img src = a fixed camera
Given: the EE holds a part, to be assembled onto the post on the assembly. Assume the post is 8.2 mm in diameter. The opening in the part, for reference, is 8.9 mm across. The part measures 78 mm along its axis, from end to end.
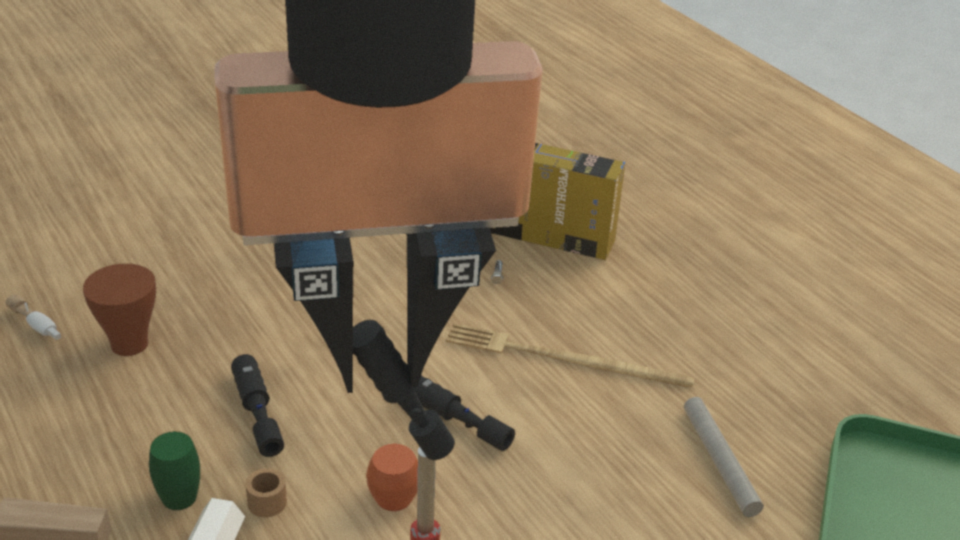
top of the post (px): (426, 450)
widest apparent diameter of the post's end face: 18 px
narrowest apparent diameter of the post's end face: 13 px
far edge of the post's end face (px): (427, 444)
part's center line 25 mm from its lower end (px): (416, 412)
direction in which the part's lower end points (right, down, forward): [0.39, 0.70, 0.60]
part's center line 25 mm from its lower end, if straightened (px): (441, 406)
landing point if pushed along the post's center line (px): (439, 452)

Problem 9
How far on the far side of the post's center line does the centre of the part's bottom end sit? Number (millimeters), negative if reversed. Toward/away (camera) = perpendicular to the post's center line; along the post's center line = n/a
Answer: -1.0

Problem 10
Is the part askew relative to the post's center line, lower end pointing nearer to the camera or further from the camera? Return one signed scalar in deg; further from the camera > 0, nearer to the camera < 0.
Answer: 4.4

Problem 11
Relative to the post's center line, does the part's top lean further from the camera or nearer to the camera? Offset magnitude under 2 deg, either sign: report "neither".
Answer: nearer

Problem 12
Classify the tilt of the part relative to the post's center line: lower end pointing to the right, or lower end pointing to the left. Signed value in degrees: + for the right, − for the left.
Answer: 25.5

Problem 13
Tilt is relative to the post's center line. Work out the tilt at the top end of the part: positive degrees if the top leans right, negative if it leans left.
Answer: -25.5°
